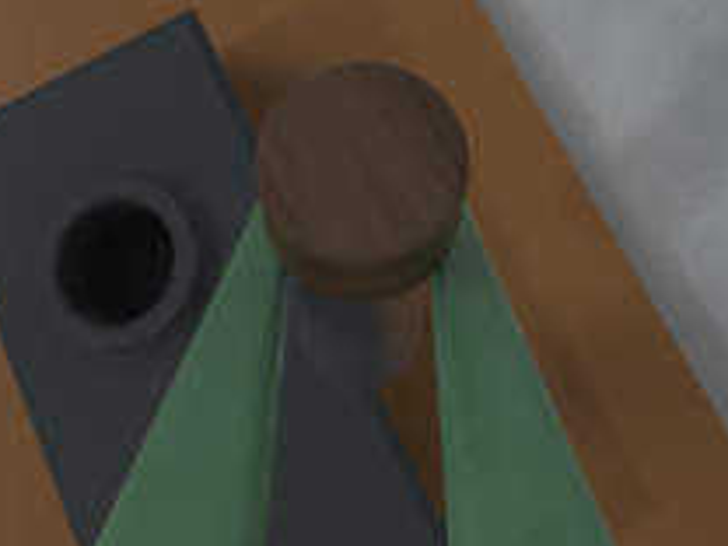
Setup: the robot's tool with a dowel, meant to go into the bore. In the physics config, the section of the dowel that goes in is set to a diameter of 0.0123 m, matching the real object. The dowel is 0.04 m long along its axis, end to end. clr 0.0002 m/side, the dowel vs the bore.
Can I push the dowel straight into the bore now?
Not yet. Swing the dowel's tail end 18° toward the bottom of the picture, pivoting on its tip. Move the dowel 26.6 mm to the left and 6.7 mm toward the top of the picture. Then guide it straight in.
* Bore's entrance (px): (115, 261)
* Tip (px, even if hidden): (360, 328)
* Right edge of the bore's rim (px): (173, 261)
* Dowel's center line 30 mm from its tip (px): (362, 205)
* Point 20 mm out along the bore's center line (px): (78, 249)
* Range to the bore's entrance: 15.0 cm
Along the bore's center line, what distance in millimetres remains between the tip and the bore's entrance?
Can't tell exactly when looking along the axis: about 0 to 15 mm. A side view would help.
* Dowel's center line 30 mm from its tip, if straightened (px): (361, 326)
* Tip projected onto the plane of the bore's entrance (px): (359, 329)
